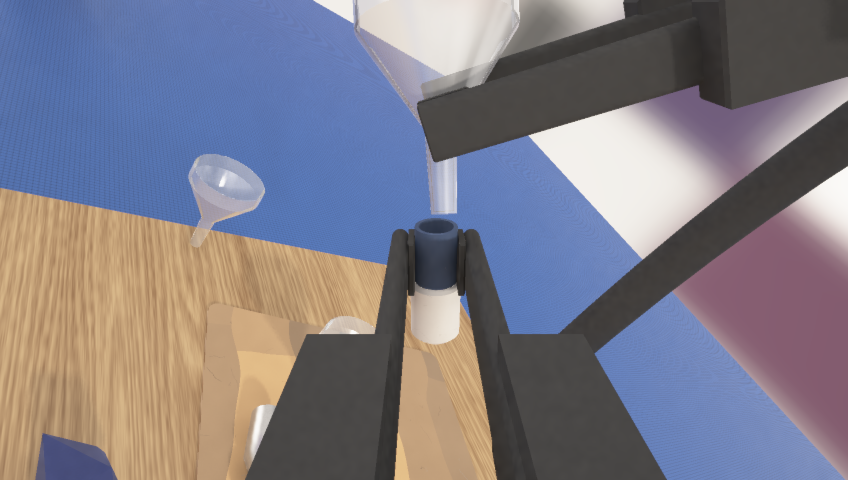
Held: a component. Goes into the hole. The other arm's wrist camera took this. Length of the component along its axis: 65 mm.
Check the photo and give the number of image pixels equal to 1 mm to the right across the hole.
3.2

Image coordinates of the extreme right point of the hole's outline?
(453, 226)

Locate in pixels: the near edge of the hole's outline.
(436, 233)

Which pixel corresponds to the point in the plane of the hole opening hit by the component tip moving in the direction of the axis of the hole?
(443, 229)

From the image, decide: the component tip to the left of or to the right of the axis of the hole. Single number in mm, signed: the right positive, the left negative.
+2.3

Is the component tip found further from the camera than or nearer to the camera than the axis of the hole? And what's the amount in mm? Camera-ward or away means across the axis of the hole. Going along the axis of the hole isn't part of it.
2.6 mm nearer

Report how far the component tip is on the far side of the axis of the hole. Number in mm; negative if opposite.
-2.6

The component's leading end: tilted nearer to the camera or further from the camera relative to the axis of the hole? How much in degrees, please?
24° nearer

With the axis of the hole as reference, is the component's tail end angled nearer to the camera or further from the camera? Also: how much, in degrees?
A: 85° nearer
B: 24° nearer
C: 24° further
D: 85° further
C

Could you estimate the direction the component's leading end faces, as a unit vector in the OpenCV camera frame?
[0.04, 1.00, 0.01]

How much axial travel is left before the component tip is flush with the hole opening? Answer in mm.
5.2 mm

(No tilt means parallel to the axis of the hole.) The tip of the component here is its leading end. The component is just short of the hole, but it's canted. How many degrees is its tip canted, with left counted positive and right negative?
-3°

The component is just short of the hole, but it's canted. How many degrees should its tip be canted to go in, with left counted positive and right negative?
+3°

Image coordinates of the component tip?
(443, 213)

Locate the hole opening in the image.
(436, 226)

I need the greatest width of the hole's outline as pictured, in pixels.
35

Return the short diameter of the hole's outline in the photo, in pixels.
14
